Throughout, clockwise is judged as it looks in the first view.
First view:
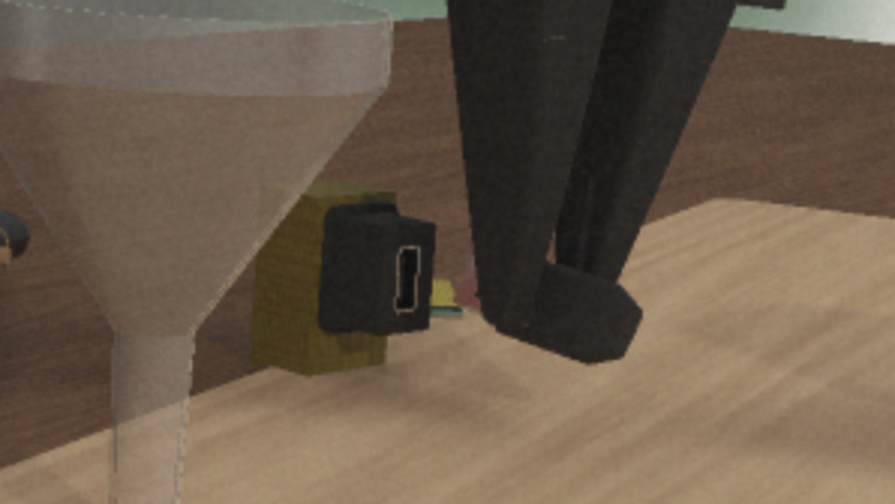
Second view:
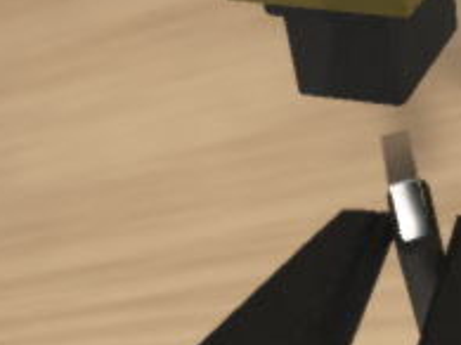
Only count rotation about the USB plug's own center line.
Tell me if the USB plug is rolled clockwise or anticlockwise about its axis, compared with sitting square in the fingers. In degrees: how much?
22 degrees clockwise
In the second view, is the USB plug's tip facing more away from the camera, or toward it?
Toward
